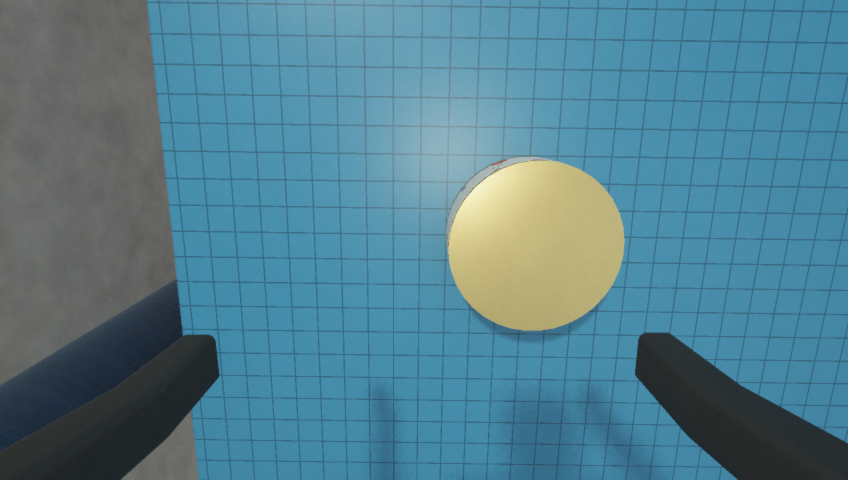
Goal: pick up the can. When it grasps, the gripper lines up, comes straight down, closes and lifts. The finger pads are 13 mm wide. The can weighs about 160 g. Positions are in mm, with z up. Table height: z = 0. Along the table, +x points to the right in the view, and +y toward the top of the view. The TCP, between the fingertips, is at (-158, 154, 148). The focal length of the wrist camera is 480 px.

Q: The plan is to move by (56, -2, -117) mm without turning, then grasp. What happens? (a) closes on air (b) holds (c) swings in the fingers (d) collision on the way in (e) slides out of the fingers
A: b
